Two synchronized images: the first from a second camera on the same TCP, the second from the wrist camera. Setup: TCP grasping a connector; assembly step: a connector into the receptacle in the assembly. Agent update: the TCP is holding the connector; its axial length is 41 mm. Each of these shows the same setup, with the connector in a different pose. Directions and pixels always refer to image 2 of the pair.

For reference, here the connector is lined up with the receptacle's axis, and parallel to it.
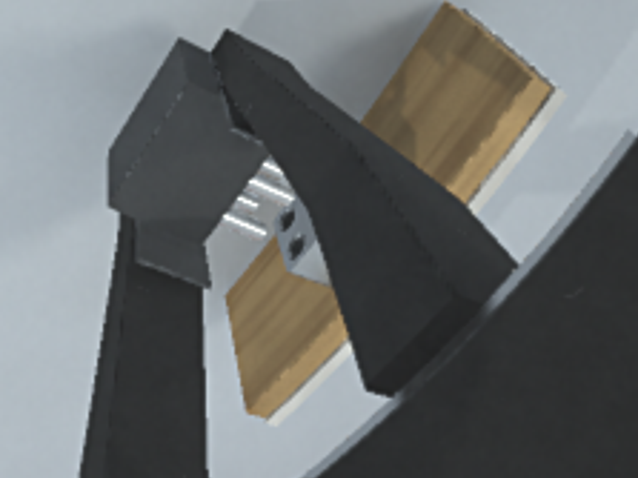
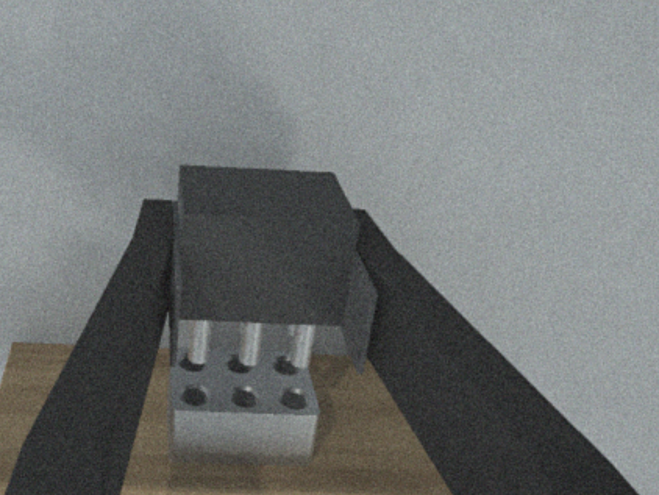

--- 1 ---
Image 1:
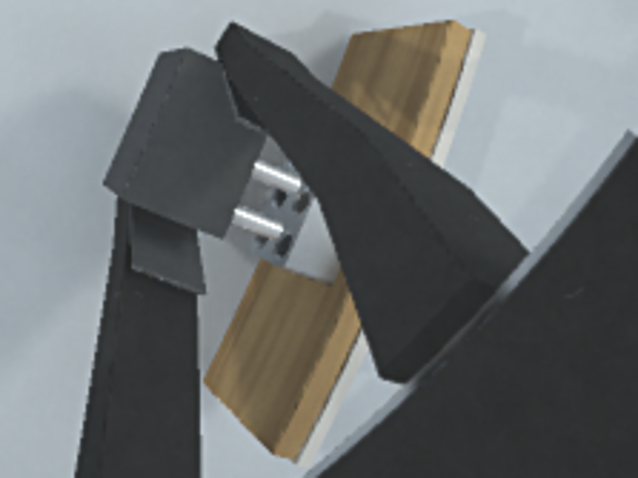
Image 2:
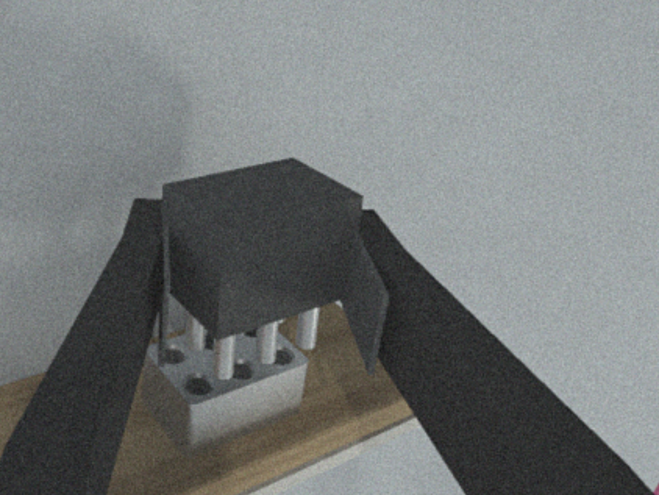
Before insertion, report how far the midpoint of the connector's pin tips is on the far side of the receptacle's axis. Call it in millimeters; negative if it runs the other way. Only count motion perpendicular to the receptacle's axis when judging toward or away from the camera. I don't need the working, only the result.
-2
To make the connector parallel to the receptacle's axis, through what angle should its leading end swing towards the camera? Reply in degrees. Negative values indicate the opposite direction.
-1
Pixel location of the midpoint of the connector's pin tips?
(250, 343)

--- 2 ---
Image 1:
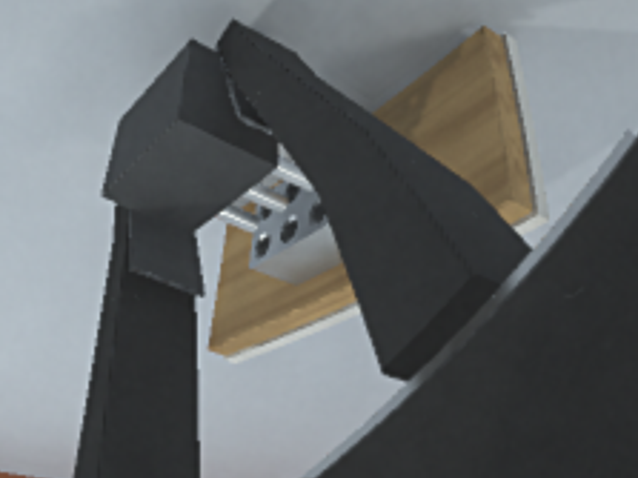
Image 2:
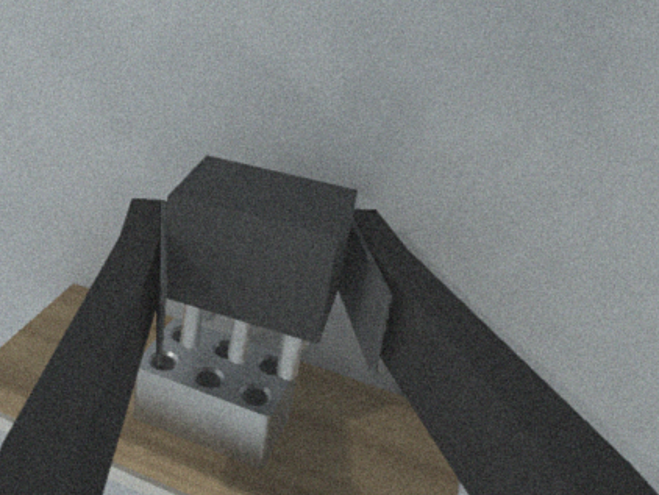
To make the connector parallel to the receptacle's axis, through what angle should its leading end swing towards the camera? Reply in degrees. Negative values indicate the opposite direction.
0
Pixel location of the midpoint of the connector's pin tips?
(244, 342)

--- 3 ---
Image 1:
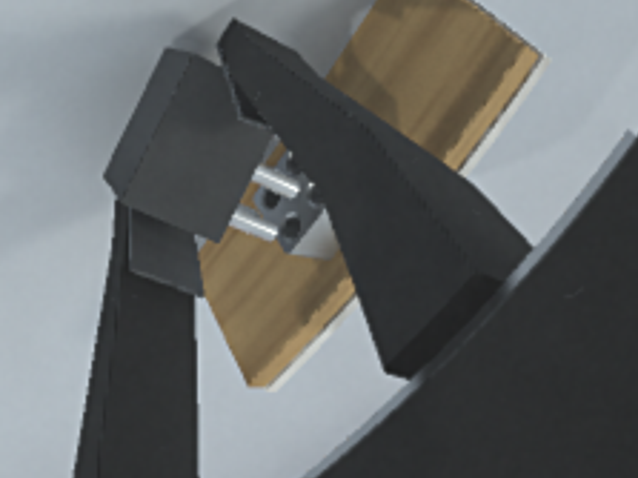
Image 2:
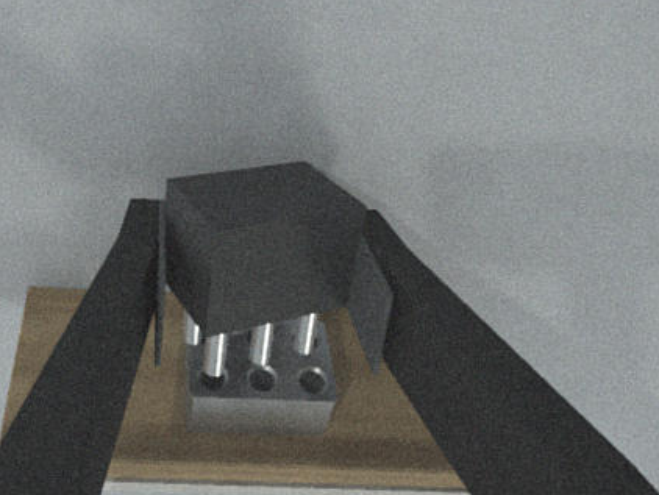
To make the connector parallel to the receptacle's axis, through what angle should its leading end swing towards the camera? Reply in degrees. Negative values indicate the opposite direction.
-17
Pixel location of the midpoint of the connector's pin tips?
(247, 343)

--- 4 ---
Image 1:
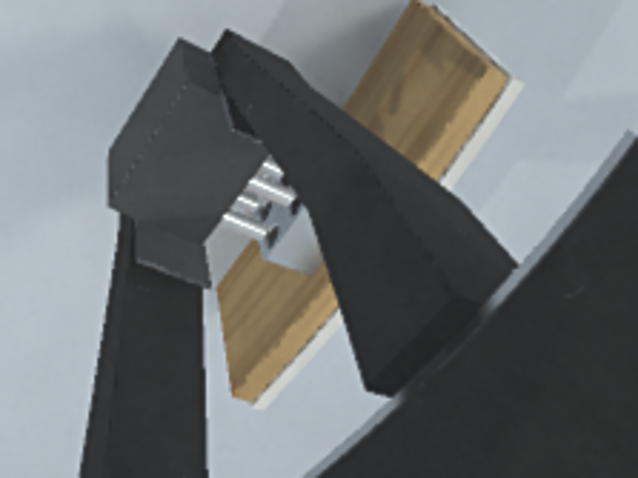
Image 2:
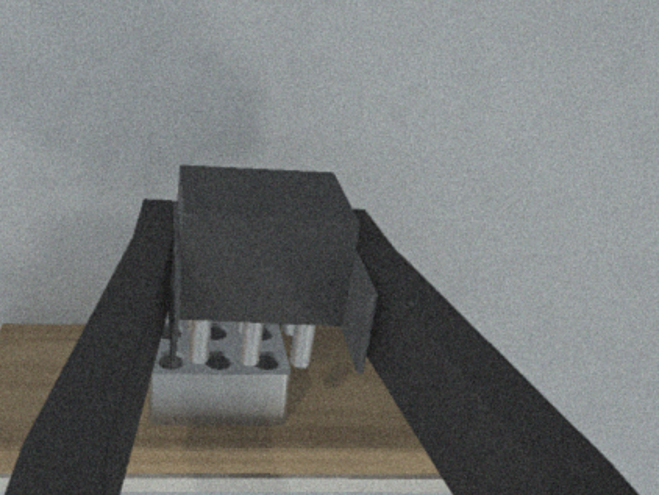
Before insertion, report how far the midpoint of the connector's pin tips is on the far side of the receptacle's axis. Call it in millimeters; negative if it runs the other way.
-10
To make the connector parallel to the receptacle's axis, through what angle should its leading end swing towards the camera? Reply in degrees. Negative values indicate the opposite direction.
1
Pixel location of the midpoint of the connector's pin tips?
(246, 343)

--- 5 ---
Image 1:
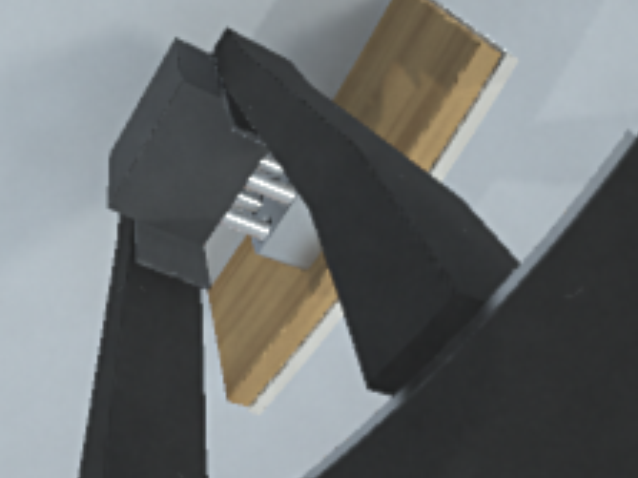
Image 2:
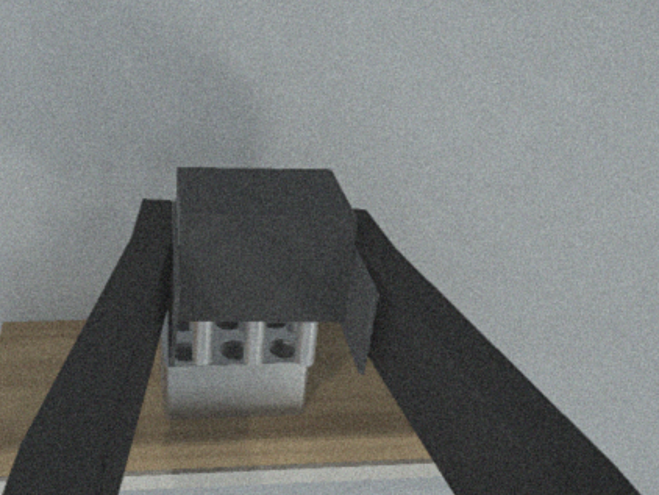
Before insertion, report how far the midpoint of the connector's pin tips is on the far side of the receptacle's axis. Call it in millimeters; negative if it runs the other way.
-7
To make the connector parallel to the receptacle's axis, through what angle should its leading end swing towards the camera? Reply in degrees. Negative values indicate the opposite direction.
0
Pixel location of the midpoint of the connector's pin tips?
(250, 343)
